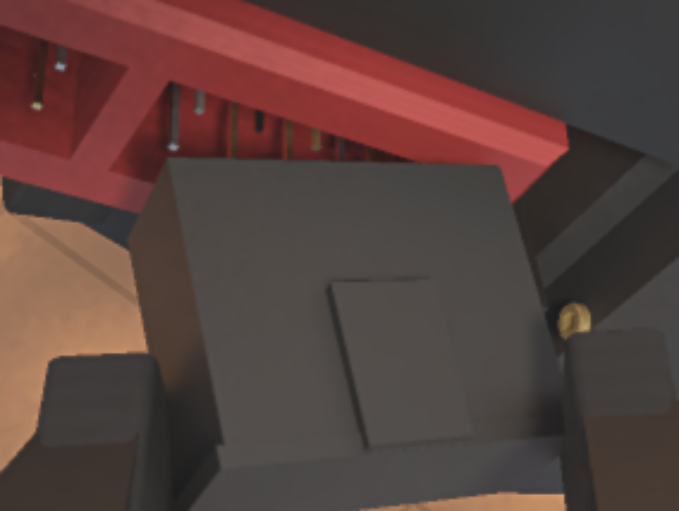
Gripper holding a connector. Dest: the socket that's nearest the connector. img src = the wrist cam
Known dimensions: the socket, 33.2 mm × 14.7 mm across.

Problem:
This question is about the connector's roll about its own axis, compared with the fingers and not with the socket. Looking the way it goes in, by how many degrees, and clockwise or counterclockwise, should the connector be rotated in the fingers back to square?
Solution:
It should be rotated 24.8° counterclockwise back to square.

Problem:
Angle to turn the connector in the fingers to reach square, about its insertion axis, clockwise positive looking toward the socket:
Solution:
-24.8°

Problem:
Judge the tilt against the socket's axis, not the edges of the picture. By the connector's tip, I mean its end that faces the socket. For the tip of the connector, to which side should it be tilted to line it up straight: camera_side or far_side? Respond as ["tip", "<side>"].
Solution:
["tip", "far_side"]

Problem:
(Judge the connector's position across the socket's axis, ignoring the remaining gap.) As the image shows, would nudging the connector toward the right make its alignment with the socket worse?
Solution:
Yes

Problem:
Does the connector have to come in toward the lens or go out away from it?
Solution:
out

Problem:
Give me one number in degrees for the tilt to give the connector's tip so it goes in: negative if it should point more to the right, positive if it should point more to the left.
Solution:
-10.3°

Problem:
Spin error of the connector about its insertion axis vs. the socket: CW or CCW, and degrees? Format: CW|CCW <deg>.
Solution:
CCW 8.3

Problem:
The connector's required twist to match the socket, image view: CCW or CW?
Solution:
CW

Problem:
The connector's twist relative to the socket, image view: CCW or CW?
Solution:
CCW
